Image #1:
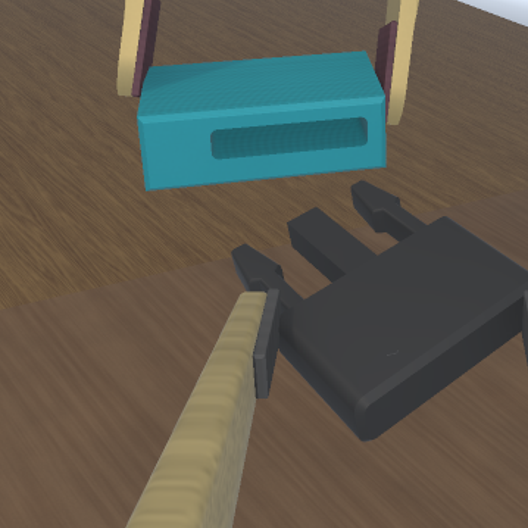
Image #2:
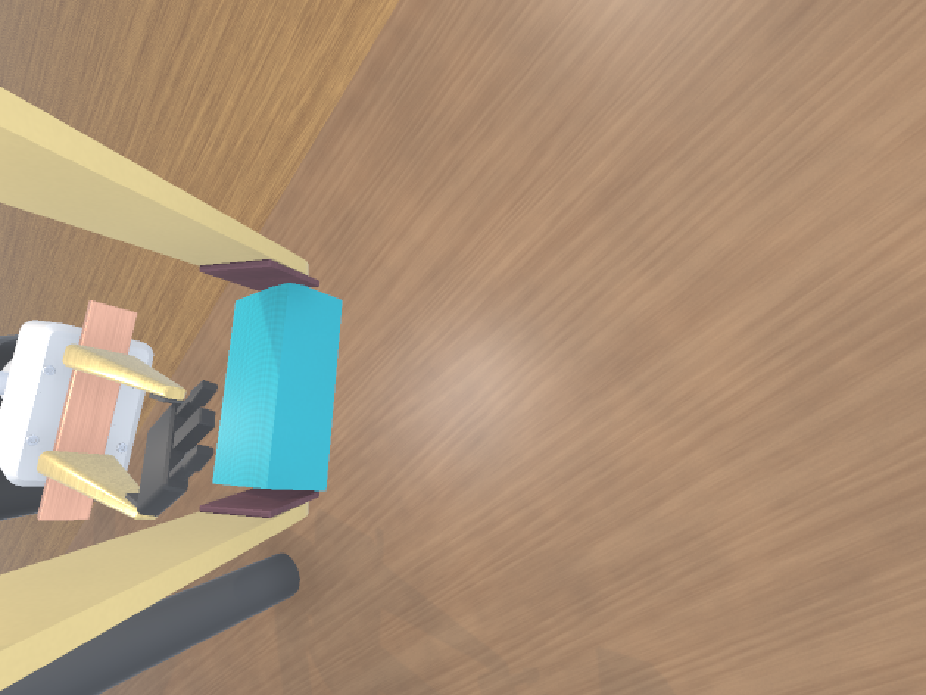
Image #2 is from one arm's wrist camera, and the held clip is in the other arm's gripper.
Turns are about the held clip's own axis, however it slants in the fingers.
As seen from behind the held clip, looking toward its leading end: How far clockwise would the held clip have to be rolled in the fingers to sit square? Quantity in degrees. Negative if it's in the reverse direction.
9

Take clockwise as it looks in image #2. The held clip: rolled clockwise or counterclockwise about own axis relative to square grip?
clockwise

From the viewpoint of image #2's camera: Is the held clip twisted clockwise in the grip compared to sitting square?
yes

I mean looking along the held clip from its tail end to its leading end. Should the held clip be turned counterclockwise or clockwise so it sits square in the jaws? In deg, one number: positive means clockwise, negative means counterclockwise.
9

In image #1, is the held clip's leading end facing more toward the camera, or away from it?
away
